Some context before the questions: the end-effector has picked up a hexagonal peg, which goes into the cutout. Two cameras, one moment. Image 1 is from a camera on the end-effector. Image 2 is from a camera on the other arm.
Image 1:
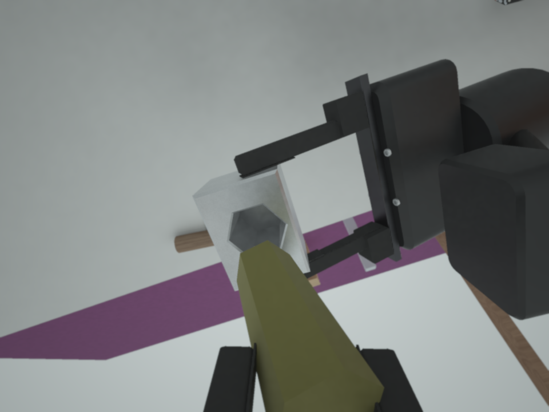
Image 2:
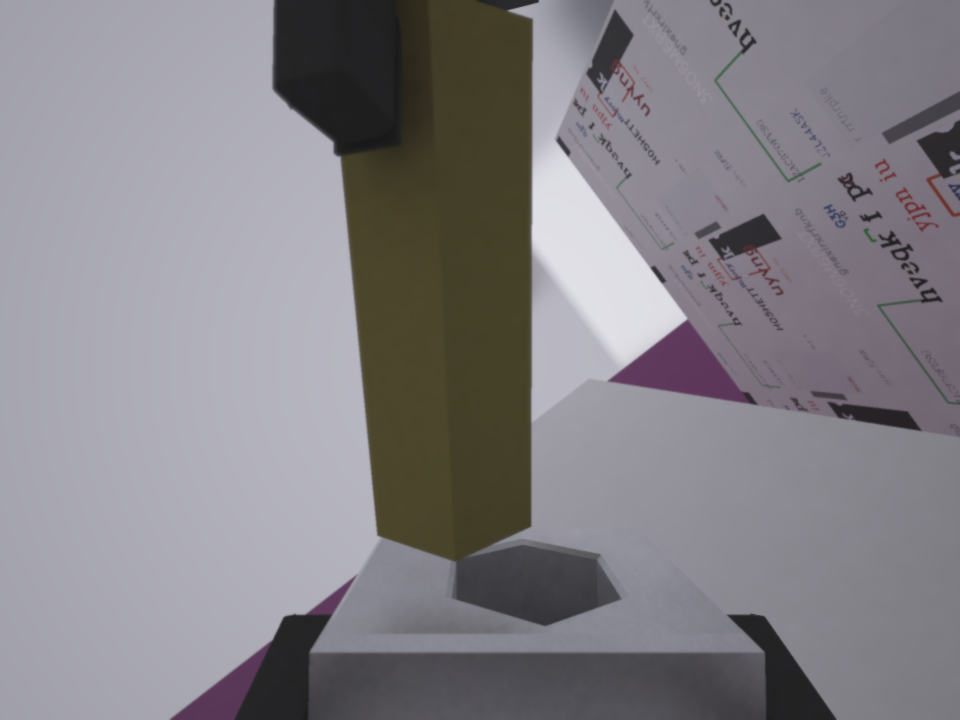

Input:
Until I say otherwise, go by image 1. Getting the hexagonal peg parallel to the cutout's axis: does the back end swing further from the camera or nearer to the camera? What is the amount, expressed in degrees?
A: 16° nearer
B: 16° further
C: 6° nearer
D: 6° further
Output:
D
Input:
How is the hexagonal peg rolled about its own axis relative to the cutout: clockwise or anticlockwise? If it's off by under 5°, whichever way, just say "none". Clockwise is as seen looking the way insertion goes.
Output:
none
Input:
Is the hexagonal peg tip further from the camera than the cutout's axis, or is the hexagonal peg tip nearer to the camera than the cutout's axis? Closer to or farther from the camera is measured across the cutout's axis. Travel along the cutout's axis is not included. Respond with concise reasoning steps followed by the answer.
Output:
Image 1: tip at [263, 267], cutout at [256, 233]
Image 2: tip at [454, 506], cutout at [531, 573]
Let g be the gap along the axis, d the offset away from image 1's camera, and s the offset to the right in image 1
s ≈ 6.8 mm
In image 1 it looks 17.5 mm out along the axis: 0.44 g + 0.9 d - 0.05 s = 17.5
In image 2 it looks 11.3 mm out along the axis: 0.92 g + 0.14 d - 0.37 s = 11.3
Solving: g = 13.0 mm, d = 13.5 mm
=> further
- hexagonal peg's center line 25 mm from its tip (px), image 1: [275, 294]
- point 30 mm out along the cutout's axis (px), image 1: [250, 261]
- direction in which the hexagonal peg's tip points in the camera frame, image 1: [-0.26, -0.26, 0.93]
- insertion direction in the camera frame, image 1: [0.03, -0.34, 0.94]
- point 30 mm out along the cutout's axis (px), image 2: [530, 419]
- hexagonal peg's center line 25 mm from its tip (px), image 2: [449, 385]
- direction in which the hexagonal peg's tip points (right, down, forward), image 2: [0.03, 0.97, 0.25]
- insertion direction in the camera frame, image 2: [0.00, 1.00, -0.04]
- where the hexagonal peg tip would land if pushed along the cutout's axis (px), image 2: [454, 572]
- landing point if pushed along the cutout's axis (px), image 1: [265, 255]
